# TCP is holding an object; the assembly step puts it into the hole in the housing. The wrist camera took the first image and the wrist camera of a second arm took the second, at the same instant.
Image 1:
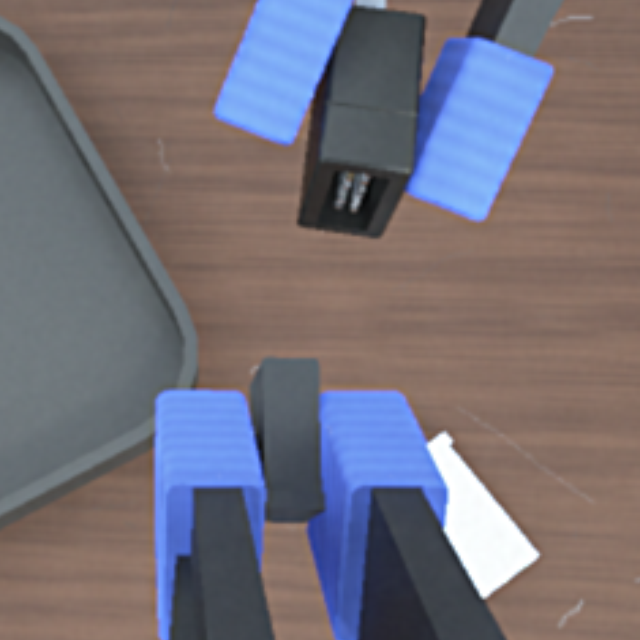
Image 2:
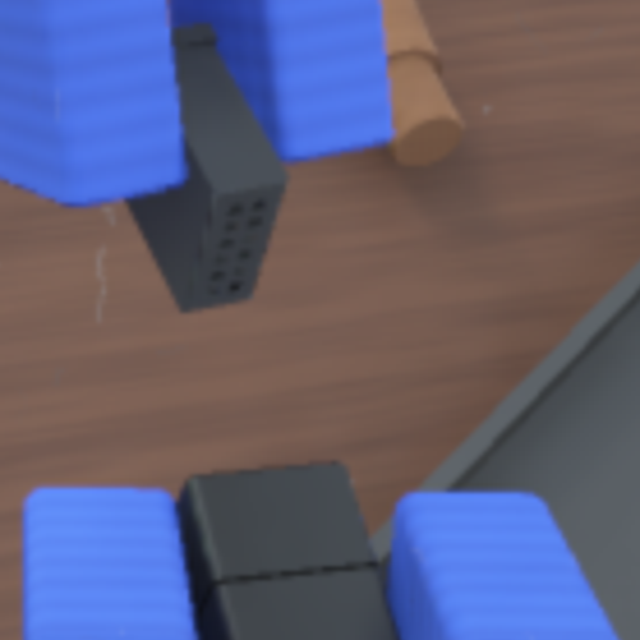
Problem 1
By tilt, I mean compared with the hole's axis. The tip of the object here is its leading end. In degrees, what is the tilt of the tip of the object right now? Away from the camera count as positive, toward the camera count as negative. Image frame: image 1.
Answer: -6.1°
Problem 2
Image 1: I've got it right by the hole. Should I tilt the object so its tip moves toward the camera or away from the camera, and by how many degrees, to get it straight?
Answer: Tip away from the camera, 6.1°
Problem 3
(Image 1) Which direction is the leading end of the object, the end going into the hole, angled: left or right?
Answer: left
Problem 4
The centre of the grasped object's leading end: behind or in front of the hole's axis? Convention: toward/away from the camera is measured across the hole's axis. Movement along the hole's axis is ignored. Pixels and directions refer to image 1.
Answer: in front
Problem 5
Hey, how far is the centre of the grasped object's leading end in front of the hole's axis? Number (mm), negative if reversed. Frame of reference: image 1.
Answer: +1.2
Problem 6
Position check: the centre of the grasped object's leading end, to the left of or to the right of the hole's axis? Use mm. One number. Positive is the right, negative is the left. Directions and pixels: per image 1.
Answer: -6.2
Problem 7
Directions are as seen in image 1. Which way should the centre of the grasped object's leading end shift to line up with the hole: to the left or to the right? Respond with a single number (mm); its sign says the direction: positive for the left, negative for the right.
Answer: -6.2
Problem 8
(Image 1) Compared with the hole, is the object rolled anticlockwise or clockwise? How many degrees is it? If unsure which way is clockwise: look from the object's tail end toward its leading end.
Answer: 0.6° clockwise
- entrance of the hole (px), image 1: [351, 202]
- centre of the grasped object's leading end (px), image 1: [282, 371]
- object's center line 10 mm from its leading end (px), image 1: [283, 452]
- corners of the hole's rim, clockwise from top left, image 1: [335, 170], [391, 178], [366, 230], [316, 223]
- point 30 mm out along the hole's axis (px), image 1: [329, 420]
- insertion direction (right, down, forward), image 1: [0.17, -0.91, 0.38]
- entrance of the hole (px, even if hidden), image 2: [233, 534]
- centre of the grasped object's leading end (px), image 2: [235, 249]
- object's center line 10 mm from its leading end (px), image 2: [188, 161]
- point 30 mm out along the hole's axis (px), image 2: [144, 207]
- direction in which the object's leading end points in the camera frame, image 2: [0.32, 0.74, -0.59]
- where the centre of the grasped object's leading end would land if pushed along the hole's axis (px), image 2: [317, 522]
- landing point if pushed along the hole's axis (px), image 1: [304, 193]
